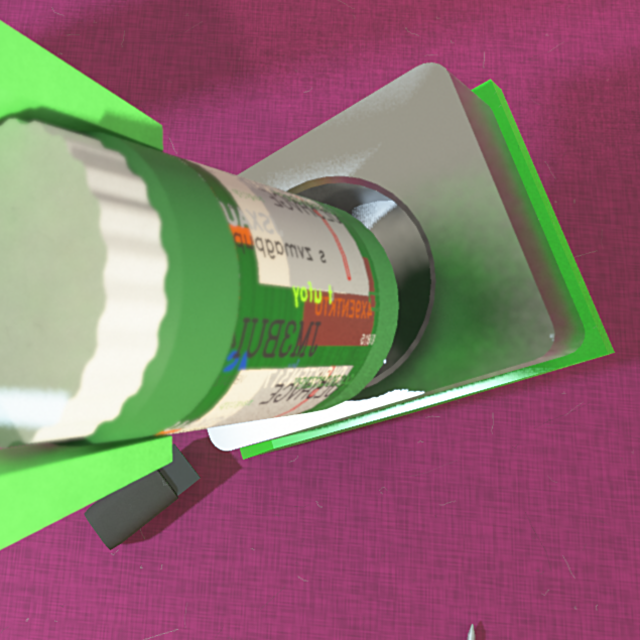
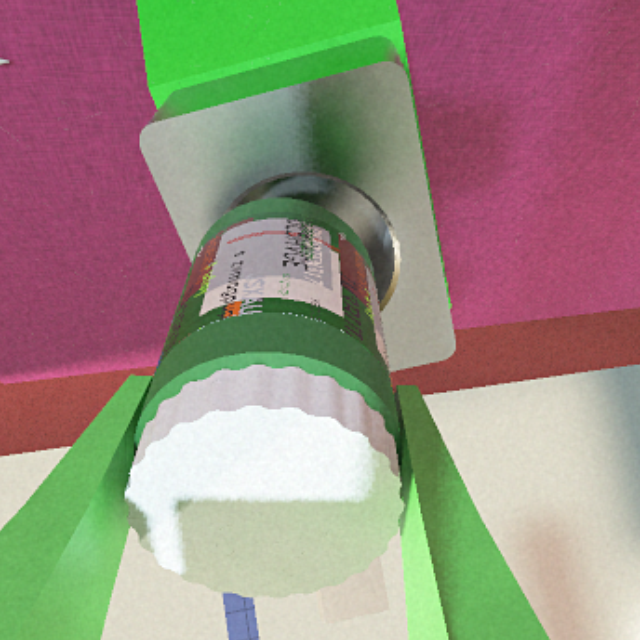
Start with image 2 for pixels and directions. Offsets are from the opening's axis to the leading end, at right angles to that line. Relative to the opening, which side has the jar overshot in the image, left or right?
Left
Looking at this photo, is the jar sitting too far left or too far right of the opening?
It's sitting too far left.
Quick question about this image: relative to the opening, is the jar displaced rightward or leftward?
It's displaced leftward.
